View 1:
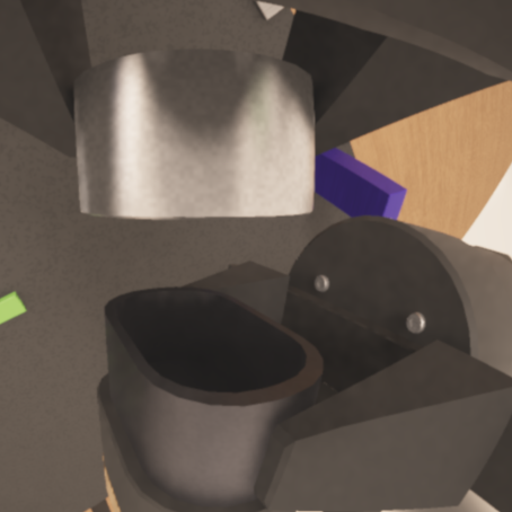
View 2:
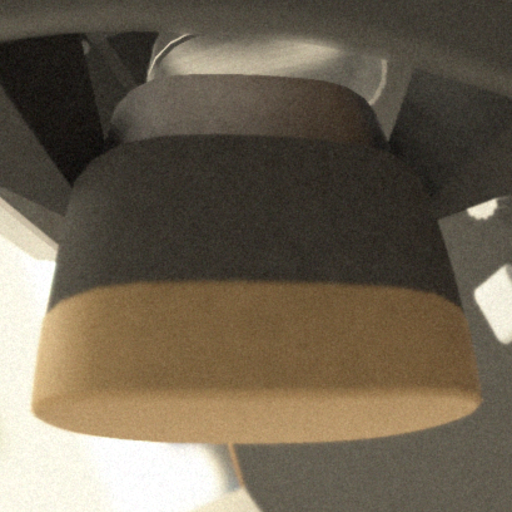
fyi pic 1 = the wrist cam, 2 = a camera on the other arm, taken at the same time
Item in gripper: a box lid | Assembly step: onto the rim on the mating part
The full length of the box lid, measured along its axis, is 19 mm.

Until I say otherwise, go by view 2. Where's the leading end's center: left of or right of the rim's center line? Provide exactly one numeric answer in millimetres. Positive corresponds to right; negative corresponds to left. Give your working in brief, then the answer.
Leading end at (269, 80), rim at (246, 141)
Gap along the axis ≈ 23.3 mm
Pushed straight on, it lands at (279, 140)
Its miss has a component of 33.1 px right
Scale that way ≈ 5.2 px/mm
Offset = 33.1 / 5.2 = 6.4 mm
=> 6.4
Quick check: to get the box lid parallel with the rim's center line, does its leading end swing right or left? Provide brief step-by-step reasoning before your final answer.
Leading end at (269, 80)
10 mm back along its center line: (264, 62)
If it were straight, that would be at (265, 61)
The difference has a component of 1.5 px left
At about 4.02 px/mm, that's 1.5 / 4.02 = 0.4 mm
Its rear end leans asin(0.4 / 10) = 2° that way, so its leading end points right
=> Left
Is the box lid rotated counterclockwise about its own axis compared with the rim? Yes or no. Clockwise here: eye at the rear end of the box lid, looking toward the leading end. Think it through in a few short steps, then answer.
Across its leading end, its midline runs from (156, 114) to (387, 60)
Matched to the rim, that would run from (144, 83) to (383, 93)
So it's rolled about 20° clockwise
=> No
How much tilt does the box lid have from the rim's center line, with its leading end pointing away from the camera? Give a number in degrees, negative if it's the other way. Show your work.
Leading end at (269, 80)
10 mm back along its center line: (264, 62)
If it were straight, that would be at (265, 61)
The difference has a component of 1.0 px farther from the camera
At about 3.23 px/mm, that's 1.0 / 3.23 = 0.3 mm
Its rear end leans asin(0.3 / 10) = 2° that way, so its leading end points closer to the camera
=> -2
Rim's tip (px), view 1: (198, 325)
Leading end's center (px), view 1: (189, 198)
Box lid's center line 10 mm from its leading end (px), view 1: (188, 145)
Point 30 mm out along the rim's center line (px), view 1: (202, 161)
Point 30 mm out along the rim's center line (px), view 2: (240, 68)
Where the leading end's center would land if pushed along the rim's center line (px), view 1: (188, 314)
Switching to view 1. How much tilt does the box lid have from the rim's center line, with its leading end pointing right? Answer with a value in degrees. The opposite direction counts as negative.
1
